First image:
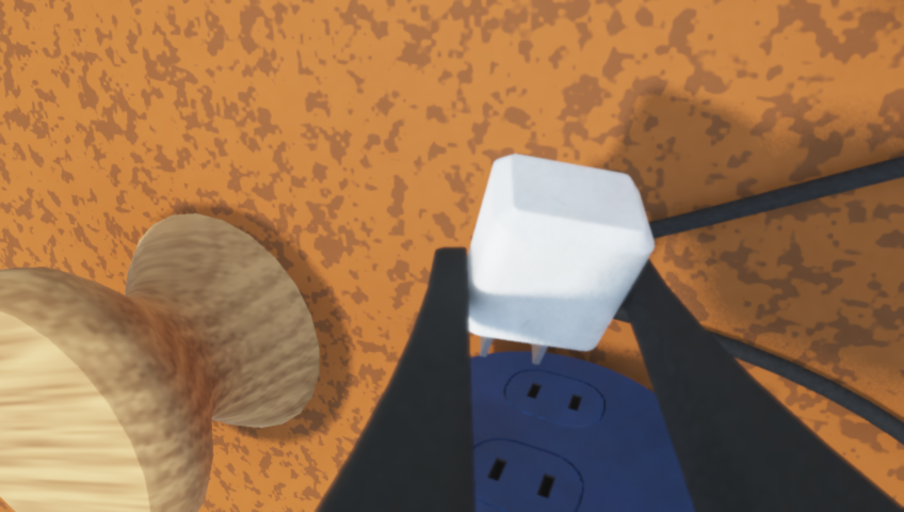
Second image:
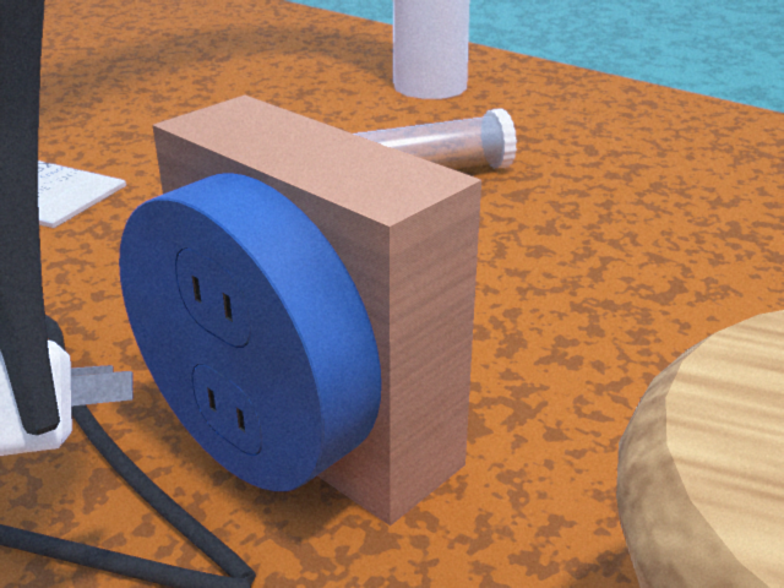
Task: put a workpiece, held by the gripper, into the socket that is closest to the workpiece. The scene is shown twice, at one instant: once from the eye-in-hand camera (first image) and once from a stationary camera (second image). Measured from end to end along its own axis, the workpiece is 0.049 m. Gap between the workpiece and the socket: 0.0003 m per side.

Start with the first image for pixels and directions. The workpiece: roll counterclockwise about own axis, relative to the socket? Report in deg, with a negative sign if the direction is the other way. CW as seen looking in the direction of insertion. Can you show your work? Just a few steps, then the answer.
Across its tip, its midline runs from [479, 346] to [537, 354]
Matched to the socket, that would run from [482, 337] to [536, 363]
So it's rolled about 22° counterclockwise
=> 22
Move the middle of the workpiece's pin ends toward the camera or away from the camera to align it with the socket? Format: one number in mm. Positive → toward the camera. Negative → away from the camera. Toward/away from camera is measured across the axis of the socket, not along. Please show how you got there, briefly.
The first image: tip at [508, 350], socket at [521, 477]
The second image: tip at [122, 381], socket at [211, 298]
Let g be the gap along the axis, d the offset away from the first image's camera, and s the offset to the right in the first image
s ≈ -7.1 mm
In the first image it looks 27.3 mm out along the axis: 0.73 g + 0.69 d + 0.02 s = 27.3
In the second image it looks 8.2 mm across the axis (down is positive): 0.91 d - 0.42 s = 8.2
Solving: g = 32.2 mm, d = 5.7 mm
=> 5.7
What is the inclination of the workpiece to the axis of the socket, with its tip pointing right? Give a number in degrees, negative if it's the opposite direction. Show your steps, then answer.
Tip at [508, 350]
30 mm back along its center line: [545, 263]
If it were straight, that would be at [523, 232]
The difference has a component of 26.3 px right
At about 4.81 px/mm, that's 26.3 / 4.81 = 5.5 mm
Its tail end leans asin(5.5 / 30) = 11° that way, so its tip points left
=> -11
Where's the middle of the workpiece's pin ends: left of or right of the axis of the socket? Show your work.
Tip at [508, 350], socket at [521, 477]
Gap along the axis ≈ 32.4 mm
Pushed straight in, it lands at [495, 456]
Its miss has a component of 28.3 px left
Scale that way ≈ 3.96 px/mm
Offset = 28.3 / 3.96 = 7.1 mm
=> left
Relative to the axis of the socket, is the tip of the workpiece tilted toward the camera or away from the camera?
away
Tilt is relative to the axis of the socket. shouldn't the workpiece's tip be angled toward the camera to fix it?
yes
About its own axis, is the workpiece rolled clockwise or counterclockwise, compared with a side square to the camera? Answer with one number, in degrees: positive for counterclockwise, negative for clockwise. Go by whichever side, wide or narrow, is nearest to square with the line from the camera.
19
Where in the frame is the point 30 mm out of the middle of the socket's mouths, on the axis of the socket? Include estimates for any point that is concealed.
[536, 377]
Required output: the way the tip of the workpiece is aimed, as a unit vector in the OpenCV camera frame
[-0.18, 0.70, 0.69]
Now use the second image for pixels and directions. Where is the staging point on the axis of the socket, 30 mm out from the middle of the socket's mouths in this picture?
[108, 348]
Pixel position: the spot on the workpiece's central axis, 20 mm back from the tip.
[31, 390]
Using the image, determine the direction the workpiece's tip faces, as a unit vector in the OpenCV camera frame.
[0.81, -0.03, 0.59]
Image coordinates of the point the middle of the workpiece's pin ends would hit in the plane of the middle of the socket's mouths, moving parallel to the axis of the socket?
[233, 323]
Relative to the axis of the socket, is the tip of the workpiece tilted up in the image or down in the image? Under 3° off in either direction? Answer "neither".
down
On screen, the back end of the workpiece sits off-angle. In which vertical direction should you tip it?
Down
